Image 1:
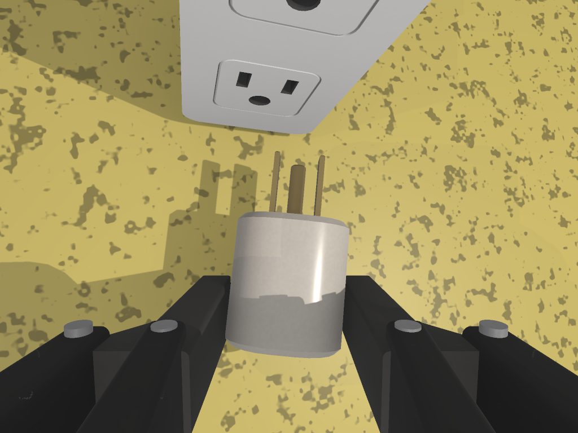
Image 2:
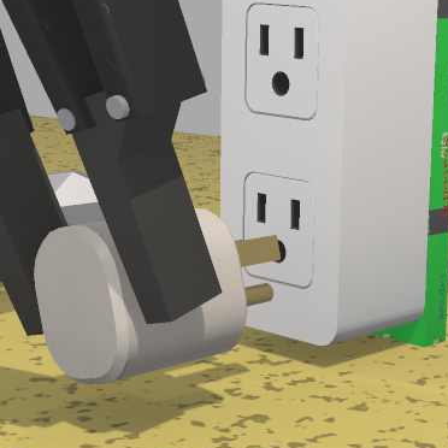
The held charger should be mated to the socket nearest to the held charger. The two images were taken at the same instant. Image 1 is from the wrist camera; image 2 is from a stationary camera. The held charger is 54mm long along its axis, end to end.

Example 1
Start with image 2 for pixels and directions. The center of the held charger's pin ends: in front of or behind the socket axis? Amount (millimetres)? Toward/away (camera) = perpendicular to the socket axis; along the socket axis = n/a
11.0 mm in front
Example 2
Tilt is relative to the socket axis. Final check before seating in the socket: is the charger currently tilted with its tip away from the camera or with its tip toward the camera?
It is tilted with its tip 3° toward the camera.
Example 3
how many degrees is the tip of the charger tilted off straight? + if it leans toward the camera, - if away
+3°
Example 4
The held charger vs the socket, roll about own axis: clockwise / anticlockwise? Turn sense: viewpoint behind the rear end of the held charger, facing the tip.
anticlockwise
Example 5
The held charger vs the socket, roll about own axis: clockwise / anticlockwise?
anticlockwise
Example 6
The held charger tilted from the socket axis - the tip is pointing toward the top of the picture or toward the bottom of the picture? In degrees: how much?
1 degree up
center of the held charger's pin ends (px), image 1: [299, 161]
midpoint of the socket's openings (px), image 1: [263, 92]
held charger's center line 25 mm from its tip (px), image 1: [291, 243]
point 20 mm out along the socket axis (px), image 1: [259, 159]
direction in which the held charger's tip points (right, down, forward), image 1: [0.09, -0.99, 0.13]
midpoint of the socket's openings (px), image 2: [277, 229]
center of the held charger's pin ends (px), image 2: [264, 269]
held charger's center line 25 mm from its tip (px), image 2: [182, 285]
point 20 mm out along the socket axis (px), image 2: [220, 238]
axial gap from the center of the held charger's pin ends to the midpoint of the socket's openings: 17.0 mm
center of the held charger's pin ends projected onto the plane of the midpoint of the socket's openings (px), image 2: [312, 260]
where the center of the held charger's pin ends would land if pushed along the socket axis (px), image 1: [301, 107]
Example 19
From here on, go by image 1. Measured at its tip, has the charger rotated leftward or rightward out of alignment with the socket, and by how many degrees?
Rightward, 3°
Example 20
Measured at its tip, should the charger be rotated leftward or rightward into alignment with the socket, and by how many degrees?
Leftward, 3°
